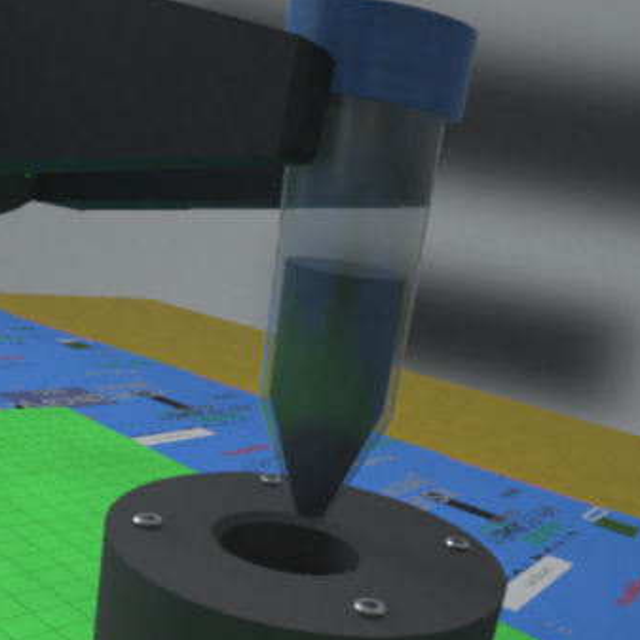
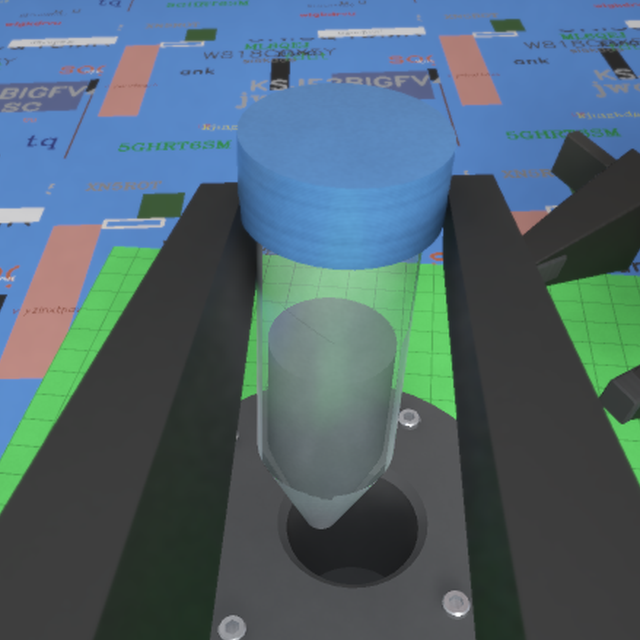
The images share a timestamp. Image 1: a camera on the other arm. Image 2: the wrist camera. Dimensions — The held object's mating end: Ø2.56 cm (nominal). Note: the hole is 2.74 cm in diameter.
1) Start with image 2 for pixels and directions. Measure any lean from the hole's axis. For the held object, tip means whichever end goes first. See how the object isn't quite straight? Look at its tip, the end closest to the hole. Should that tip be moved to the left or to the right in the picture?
Right
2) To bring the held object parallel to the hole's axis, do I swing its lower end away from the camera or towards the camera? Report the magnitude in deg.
away, 1 deg
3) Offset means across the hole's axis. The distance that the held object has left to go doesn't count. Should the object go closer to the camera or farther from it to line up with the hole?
Farther
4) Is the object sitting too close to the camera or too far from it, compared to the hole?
Too close
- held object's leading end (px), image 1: (309, 516)
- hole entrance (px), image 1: (292, 540)
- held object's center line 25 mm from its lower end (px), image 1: (327, 395)
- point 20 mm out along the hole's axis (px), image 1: (309, 441)
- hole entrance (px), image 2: (352, 519)
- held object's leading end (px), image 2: (320, 515)
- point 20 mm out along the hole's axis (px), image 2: (352, 456)
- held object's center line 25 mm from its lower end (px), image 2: (326, 433)
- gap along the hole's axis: 3.2 mm
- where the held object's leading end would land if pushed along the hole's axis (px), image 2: (321, 525)
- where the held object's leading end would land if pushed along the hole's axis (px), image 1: (306, 531)
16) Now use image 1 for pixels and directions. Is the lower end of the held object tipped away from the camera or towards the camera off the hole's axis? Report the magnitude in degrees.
away, 3 deg
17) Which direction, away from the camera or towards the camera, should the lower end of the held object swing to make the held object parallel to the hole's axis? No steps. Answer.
towards
